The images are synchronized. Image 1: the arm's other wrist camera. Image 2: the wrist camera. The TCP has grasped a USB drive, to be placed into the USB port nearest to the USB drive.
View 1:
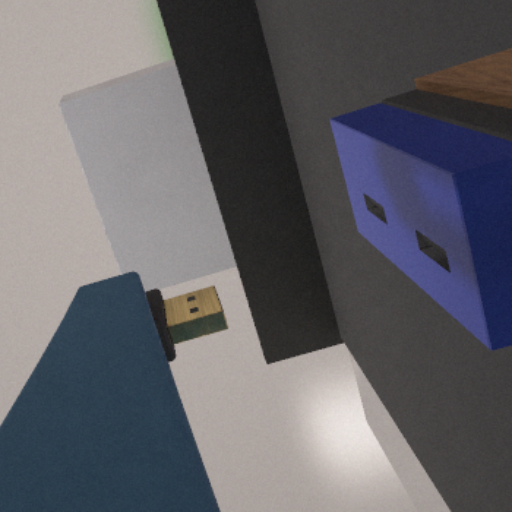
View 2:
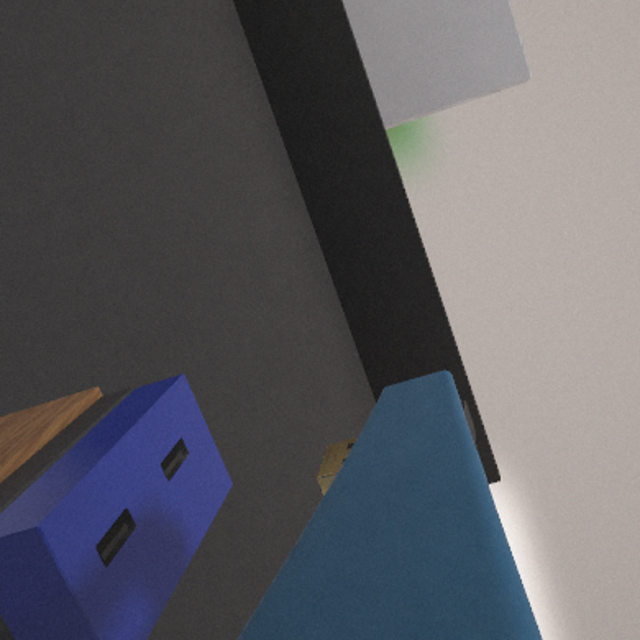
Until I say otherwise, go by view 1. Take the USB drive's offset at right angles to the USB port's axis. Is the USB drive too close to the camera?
No.
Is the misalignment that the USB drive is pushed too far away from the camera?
Yes
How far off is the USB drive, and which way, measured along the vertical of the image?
1.0 mm toward the top
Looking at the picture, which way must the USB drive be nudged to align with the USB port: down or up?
Down
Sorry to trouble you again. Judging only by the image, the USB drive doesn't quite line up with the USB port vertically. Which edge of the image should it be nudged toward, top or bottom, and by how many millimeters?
Bottom, 1.0 mm
